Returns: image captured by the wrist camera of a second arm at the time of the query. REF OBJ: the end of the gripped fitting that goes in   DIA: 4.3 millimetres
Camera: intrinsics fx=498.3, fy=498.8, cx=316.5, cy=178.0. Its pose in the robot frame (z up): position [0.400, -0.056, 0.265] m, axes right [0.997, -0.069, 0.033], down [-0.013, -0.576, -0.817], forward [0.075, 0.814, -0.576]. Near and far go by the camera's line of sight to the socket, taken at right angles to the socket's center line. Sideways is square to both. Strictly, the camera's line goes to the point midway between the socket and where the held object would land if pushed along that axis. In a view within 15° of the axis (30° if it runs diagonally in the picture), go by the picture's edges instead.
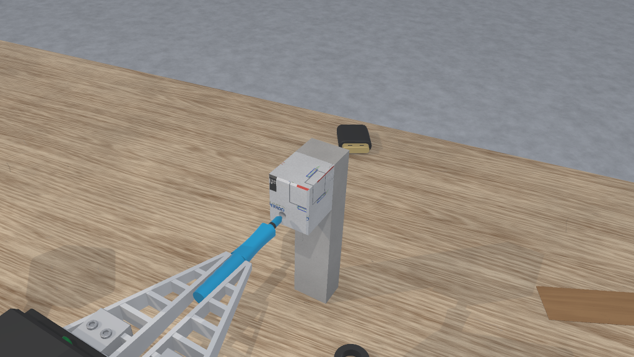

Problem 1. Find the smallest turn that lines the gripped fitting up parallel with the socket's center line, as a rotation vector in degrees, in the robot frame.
[0, 0, -1]

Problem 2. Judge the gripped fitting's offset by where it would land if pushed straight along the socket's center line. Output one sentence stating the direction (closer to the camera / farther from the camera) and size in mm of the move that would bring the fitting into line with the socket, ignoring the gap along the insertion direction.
Move it 2.4 mm farther from the camera.

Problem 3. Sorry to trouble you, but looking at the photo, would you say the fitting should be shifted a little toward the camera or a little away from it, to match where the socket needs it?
away

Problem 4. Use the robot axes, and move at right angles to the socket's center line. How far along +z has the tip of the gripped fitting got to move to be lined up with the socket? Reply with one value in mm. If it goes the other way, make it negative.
-1.9

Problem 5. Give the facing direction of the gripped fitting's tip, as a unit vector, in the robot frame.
[0.55, 0.83, 0.00]

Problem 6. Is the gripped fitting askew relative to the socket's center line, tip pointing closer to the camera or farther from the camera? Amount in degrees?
0°
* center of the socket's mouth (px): (282,215)
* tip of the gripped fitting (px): (280,217)
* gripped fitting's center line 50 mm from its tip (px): (222,275)
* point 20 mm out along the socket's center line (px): (261,235)
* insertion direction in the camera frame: [0.50, -0.48, 0.72]

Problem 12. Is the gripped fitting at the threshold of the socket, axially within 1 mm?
no
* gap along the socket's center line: 3.9 mm
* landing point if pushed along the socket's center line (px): (284,213)
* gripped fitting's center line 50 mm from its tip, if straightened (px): (221,275)
